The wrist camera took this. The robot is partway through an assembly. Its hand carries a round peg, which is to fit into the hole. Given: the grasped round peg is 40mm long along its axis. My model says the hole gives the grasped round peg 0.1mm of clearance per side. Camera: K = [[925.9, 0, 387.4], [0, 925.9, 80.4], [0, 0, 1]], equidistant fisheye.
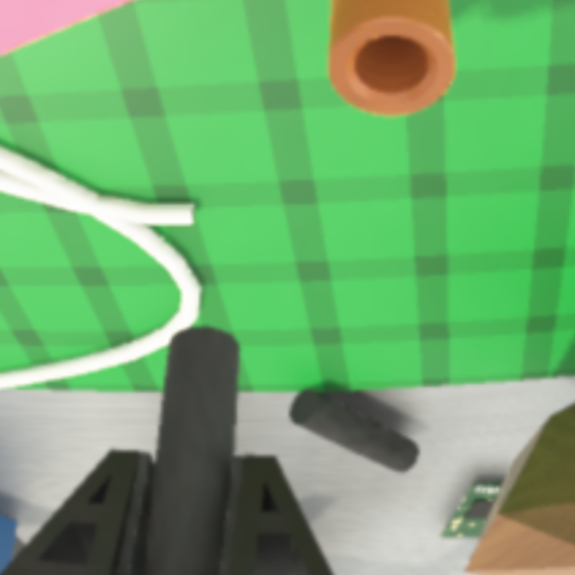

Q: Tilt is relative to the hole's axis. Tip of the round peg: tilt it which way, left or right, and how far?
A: 2° to the right

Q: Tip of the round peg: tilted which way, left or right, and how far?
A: 2° to the left

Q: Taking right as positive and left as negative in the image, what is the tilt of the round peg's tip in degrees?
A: -2°

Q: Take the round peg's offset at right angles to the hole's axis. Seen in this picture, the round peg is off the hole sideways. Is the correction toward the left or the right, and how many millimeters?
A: Toward the right, 24.1 mm

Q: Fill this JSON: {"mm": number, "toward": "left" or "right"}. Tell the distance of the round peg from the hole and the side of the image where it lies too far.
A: {"mm": 24.1, "toward": "left"}

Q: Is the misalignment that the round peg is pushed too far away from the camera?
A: Yes

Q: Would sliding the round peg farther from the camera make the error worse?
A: Yes

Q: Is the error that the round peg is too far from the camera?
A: Yes

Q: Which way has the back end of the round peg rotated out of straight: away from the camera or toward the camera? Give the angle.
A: Toward the camera, 2°

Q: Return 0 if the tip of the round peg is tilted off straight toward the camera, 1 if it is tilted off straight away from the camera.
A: 1
